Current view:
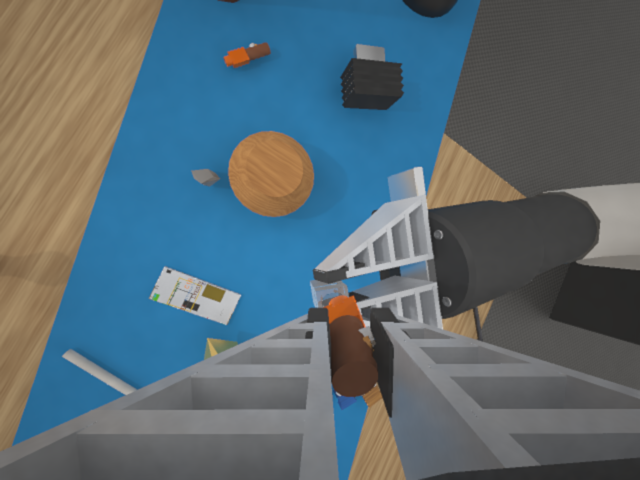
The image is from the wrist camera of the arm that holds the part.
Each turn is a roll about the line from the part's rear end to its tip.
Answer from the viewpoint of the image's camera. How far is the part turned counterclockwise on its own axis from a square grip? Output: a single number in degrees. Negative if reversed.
22
